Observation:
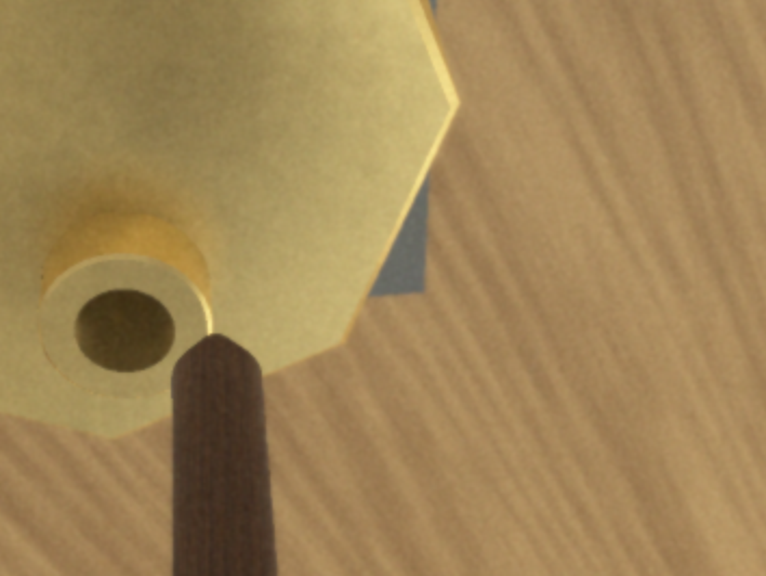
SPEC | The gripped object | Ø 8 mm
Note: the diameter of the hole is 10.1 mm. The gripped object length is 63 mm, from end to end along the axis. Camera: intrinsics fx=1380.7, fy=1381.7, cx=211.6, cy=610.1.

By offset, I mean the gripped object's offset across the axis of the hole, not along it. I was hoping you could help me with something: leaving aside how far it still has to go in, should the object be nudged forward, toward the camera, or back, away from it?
back
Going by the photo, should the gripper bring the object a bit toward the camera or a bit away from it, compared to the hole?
A bit away from the camera, 7.2 mm.
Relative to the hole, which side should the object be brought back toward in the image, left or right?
Left
